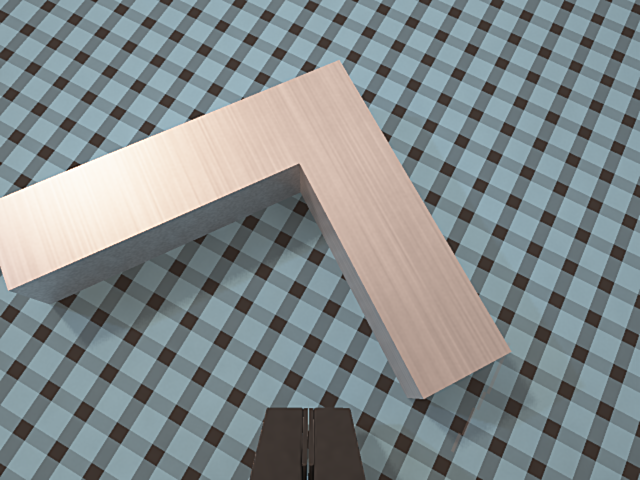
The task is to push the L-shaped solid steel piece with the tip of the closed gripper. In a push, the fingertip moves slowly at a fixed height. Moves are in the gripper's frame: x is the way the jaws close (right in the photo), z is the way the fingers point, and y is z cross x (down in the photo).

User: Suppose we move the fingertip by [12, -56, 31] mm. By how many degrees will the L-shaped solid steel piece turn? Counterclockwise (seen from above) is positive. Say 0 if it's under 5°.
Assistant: 32

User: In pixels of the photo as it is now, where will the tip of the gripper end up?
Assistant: [356, 169]

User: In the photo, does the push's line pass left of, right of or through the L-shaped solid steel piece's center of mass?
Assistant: Right of it
